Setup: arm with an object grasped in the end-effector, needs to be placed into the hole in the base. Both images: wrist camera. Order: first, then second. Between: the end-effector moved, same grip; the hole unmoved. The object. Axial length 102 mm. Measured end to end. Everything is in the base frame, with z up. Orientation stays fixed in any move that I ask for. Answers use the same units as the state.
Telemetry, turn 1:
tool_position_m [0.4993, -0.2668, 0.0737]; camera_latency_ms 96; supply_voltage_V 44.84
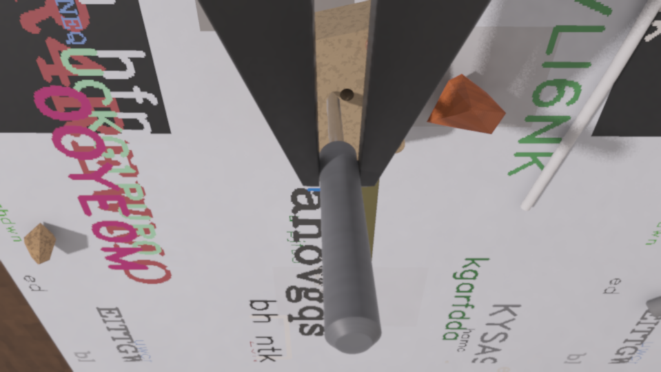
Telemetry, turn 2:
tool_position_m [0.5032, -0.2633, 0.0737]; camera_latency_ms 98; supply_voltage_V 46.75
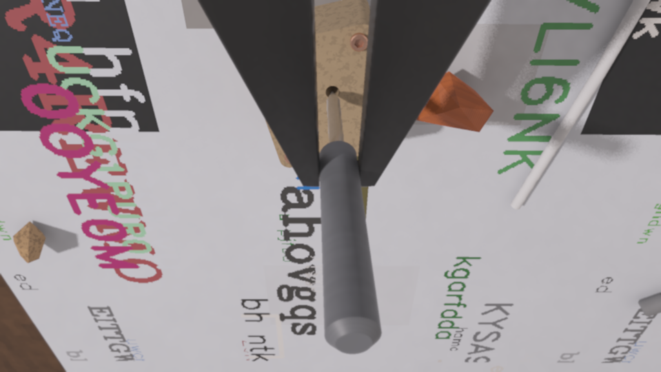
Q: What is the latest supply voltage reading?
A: 46.75 V
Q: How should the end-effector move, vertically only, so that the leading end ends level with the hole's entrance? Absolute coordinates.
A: [0.5032, -0.2633, 0.0735]
